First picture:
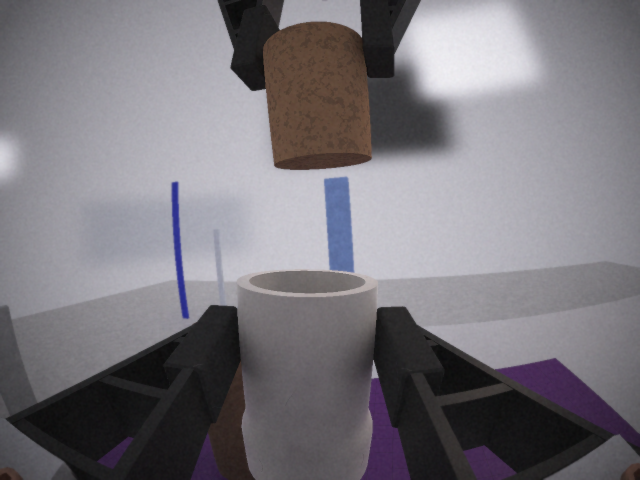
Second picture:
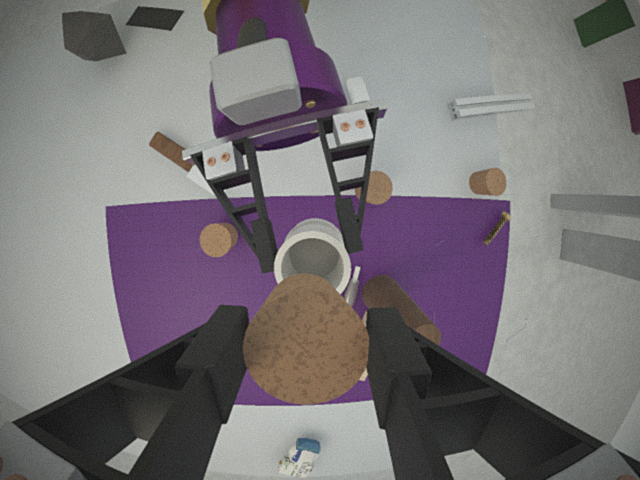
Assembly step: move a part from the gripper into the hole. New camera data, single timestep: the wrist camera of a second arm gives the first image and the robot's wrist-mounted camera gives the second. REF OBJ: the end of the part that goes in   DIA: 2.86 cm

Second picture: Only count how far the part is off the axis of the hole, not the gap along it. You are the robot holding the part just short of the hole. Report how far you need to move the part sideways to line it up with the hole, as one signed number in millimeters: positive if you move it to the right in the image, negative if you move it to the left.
+0.8 mm
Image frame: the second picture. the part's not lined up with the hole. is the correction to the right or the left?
to the right
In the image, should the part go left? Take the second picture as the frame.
No
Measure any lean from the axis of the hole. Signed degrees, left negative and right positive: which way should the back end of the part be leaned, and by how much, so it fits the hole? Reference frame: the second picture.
-3°
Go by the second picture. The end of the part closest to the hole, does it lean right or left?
It leans left.
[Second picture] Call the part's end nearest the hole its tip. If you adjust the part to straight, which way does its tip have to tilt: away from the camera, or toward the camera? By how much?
Toward the camera, 6 degrees
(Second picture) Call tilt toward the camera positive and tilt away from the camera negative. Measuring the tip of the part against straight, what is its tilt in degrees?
-6°
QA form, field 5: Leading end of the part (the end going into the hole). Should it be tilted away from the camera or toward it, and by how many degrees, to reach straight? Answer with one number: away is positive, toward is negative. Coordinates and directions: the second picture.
-6°
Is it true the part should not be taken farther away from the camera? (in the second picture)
Yes
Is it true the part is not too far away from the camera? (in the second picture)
No
